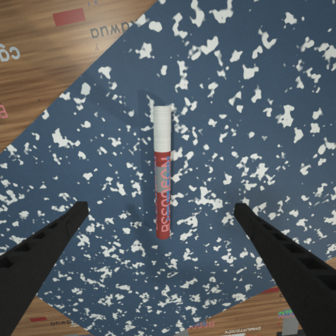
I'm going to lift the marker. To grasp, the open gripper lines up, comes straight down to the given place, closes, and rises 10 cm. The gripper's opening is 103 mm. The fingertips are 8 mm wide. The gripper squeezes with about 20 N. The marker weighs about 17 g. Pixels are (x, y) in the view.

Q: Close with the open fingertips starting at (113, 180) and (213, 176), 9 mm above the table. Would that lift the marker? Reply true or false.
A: true
